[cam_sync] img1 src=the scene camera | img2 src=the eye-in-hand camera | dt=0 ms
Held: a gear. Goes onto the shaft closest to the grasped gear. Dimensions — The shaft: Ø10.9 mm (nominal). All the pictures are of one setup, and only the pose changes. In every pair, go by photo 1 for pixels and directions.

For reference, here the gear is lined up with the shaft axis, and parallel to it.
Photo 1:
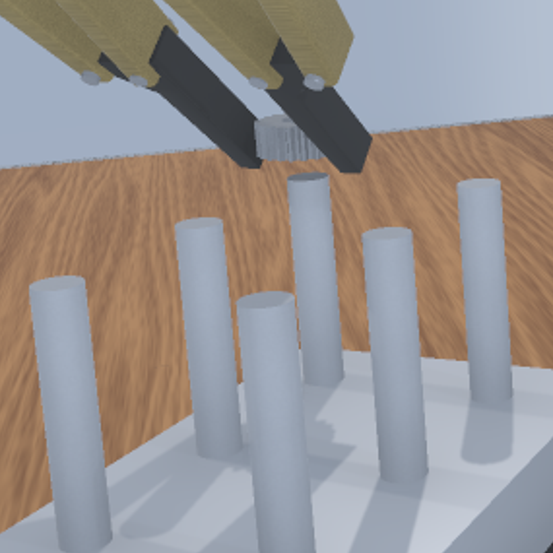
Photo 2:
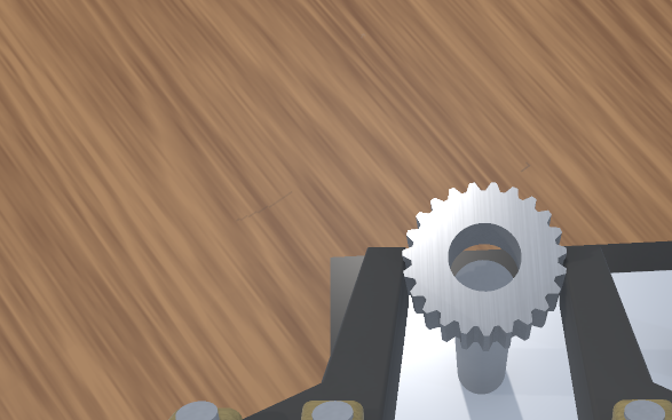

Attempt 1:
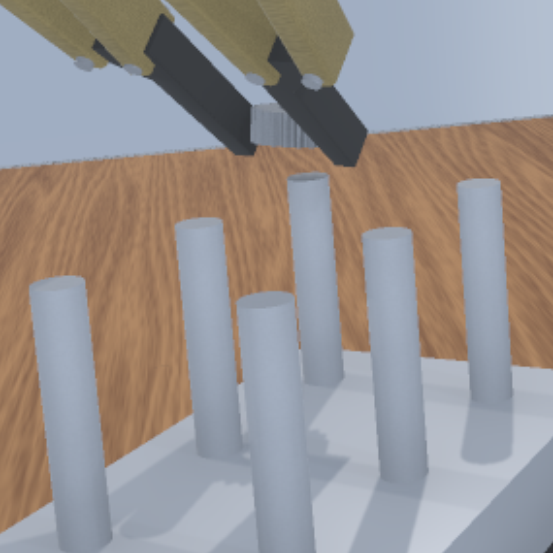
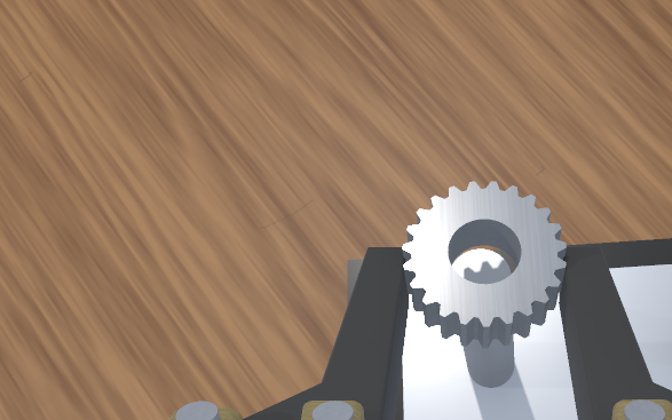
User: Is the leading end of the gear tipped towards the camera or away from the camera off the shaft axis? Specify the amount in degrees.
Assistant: 2.2 degrees towards

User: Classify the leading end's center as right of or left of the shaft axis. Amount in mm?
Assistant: 1 mm left

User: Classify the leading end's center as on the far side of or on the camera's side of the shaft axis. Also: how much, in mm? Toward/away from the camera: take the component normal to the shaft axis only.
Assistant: 4 mm to the camera's side

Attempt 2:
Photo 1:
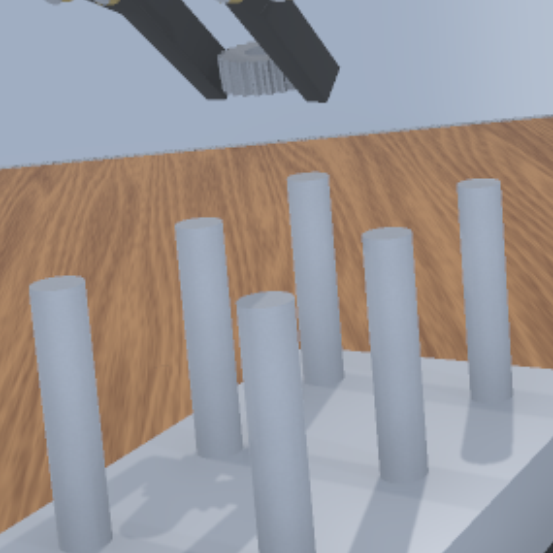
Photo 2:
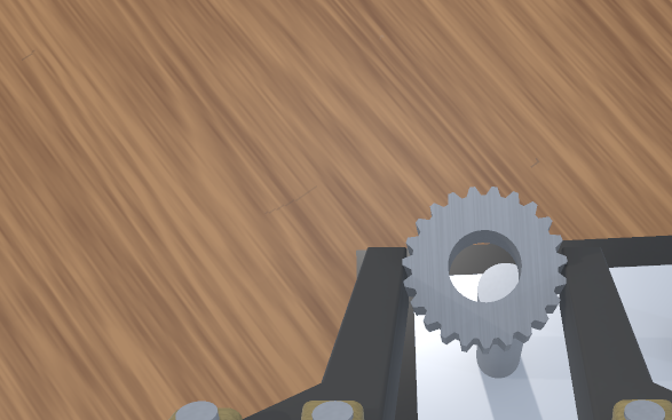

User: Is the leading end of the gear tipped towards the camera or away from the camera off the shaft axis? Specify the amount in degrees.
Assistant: 6.3 degrees away

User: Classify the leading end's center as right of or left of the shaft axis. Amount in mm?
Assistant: 7 mm left

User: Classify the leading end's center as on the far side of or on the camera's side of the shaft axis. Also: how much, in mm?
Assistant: 2 mm to the camera's side

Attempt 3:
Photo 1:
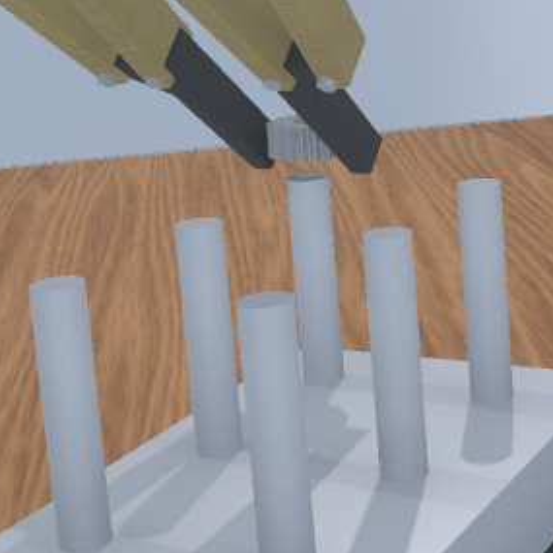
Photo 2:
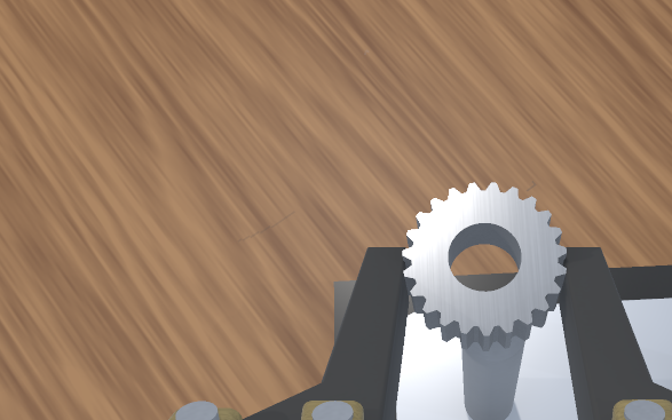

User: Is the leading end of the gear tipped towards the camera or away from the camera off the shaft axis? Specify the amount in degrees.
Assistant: 0.0 degrees

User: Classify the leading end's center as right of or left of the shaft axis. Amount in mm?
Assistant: 3 mm right

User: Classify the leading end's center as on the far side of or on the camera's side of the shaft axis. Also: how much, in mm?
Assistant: 7 mm to the far side

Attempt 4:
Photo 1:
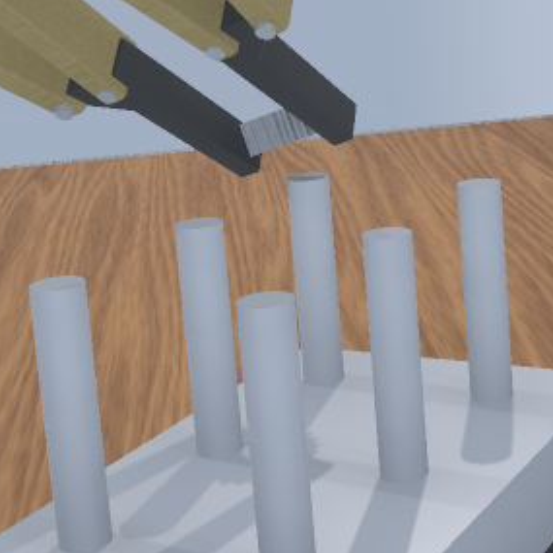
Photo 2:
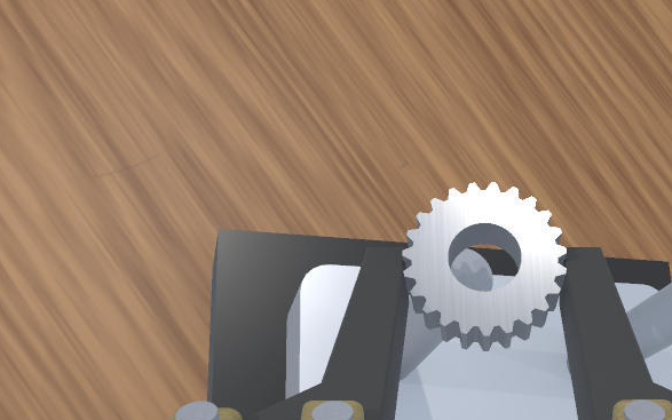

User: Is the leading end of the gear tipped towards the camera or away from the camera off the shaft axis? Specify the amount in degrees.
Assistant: 10.0 degrees towards

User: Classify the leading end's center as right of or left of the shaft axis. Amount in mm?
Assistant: 2 mm left

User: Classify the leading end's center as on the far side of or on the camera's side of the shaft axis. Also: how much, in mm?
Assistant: 3 mm to the camera's side

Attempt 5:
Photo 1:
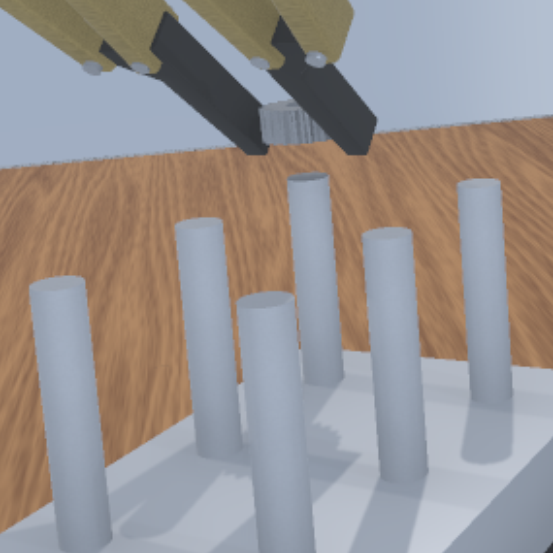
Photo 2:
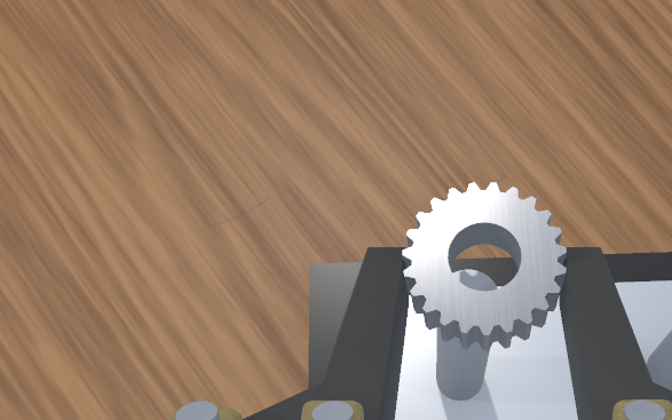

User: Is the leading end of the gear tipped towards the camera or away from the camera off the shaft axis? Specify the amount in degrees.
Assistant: 1.4 degrees towards

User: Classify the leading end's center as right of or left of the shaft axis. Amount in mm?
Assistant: 2 mm right

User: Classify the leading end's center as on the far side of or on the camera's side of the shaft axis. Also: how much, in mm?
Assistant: 1 mm to the camera's side
